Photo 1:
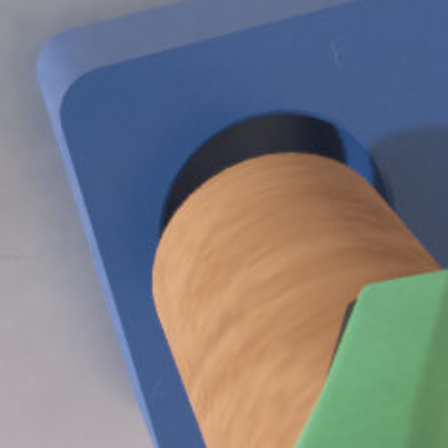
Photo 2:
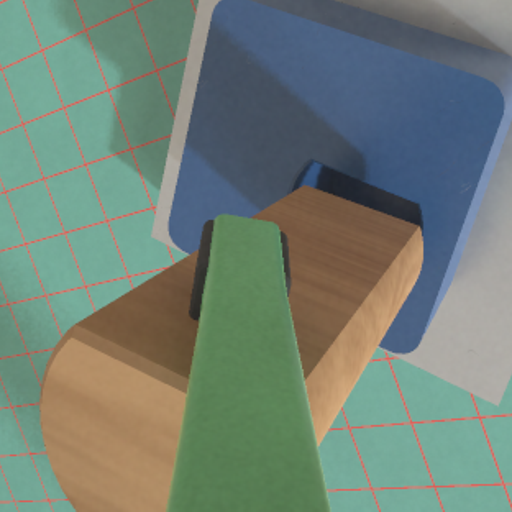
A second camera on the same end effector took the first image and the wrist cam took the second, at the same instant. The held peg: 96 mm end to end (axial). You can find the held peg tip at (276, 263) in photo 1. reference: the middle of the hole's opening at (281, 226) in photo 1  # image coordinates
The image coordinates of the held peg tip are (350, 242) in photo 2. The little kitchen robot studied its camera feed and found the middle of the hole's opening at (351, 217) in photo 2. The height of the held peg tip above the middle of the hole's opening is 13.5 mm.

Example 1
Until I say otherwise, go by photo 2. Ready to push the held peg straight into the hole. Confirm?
No. Tilt the held peg's tail end 3.5° left and 6.2° down in the image, pivoting on its tip. Turn it 2.3° clockwise, as seen from its tail end. Move the held peg 4.4 mm left and 0.9 mm up in the image. Then push it straight in.
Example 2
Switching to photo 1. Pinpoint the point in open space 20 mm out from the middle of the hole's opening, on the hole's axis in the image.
(318, 266)
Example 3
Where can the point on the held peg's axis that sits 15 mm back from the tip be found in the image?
(304, 310)
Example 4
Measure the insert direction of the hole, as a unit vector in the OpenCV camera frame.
[-0.44, -0.21, 0.87]
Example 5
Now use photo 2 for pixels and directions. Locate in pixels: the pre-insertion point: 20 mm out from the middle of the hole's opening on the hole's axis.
(324, 245)
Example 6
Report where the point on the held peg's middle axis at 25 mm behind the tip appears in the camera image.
(319, 273)
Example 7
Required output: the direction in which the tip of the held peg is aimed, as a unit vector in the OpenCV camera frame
[0.38, -0.11, 0.92]
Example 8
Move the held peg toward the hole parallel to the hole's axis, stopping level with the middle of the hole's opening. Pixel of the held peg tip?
(367, 223)
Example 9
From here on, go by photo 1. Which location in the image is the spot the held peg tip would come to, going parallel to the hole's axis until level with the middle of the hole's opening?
(254, 236)
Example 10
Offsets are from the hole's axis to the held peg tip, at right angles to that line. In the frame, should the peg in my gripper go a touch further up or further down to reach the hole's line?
up
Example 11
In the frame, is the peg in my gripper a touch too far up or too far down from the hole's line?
down
